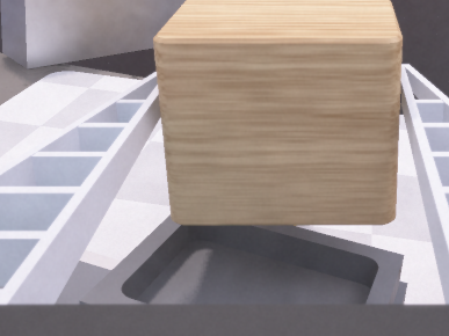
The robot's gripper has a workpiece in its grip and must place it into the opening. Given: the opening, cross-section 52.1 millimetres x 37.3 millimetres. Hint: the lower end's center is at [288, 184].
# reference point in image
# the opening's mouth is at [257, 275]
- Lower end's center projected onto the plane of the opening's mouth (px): [282, 240]
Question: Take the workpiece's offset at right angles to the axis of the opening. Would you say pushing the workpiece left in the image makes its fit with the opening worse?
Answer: No
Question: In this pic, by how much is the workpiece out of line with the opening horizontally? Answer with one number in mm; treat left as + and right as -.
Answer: -5 mm
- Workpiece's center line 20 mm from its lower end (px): [286, 111]
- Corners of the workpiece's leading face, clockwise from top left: [202, 151], [382, 151], [393, 225], [172, 225]
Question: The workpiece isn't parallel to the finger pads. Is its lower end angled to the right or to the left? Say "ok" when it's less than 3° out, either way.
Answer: ok
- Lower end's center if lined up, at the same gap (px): [263, 215]
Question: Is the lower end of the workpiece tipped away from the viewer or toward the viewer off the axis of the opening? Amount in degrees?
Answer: Away, 2°
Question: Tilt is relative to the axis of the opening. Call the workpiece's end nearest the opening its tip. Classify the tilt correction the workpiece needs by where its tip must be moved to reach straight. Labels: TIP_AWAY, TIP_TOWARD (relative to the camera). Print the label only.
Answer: TIP_TOWARD
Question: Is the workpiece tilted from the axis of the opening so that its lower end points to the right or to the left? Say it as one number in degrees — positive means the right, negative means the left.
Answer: +7
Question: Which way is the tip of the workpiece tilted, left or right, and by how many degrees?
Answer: Right, 7 degrees
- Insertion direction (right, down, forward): [-0.11, 0.95, 0.30]
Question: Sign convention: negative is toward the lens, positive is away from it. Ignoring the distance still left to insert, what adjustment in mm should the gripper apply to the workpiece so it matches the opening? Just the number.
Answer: -15
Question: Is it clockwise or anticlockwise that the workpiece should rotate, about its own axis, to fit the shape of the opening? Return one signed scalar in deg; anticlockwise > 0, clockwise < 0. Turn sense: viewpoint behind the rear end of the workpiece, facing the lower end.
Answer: -16
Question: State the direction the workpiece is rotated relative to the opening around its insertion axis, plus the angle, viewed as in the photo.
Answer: counterclockwise, 16°
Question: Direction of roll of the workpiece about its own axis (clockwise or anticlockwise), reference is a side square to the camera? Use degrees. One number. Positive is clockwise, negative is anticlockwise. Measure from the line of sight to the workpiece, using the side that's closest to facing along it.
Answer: +5
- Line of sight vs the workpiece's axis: 59°
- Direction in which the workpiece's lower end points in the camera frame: [0.00, 0.94, 0.34]
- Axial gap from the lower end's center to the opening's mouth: 16 mm
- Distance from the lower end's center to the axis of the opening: 16 mm
